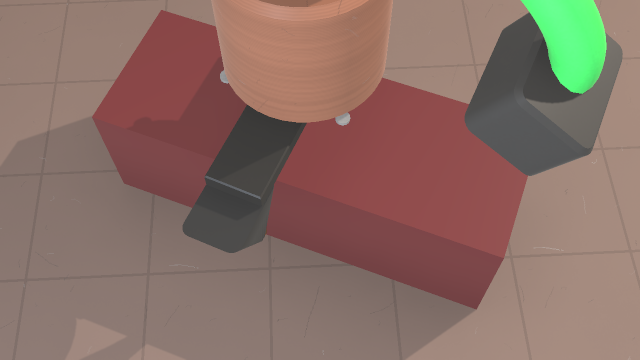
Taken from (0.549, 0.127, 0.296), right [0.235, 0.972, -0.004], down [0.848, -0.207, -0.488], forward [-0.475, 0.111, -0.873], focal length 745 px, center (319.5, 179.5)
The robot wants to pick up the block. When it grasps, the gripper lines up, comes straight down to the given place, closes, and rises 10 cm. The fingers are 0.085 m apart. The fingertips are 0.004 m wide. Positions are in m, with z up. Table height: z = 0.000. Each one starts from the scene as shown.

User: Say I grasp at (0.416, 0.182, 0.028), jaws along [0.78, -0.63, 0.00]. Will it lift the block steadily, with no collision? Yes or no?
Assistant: Yes

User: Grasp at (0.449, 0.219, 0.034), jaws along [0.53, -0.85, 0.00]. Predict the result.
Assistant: It slips out as the fingers close.

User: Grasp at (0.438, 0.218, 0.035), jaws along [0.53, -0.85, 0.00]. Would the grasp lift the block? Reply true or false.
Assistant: false

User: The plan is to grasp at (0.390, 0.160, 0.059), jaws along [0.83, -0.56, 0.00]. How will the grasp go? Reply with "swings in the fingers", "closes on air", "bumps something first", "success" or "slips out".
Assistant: closes on air

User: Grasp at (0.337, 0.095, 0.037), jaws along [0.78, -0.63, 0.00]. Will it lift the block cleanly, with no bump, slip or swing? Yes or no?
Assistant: No

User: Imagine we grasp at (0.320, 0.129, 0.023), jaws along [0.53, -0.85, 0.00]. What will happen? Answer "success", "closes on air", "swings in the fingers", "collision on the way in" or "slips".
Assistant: collision on the way in

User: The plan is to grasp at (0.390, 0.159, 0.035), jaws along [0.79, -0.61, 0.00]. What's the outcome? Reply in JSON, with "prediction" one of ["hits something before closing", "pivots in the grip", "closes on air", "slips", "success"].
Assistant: {"prediction": "success"}
